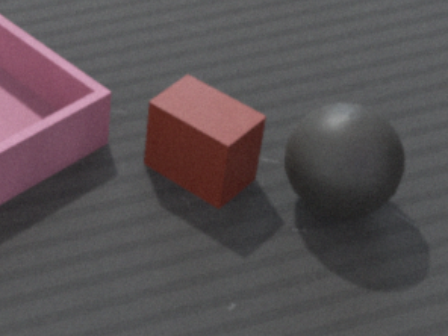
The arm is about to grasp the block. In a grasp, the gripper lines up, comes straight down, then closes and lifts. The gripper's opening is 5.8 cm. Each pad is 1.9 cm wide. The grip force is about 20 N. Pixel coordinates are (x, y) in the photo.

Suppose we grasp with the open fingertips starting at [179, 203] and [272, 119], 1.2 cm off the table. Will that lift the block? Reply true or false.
true
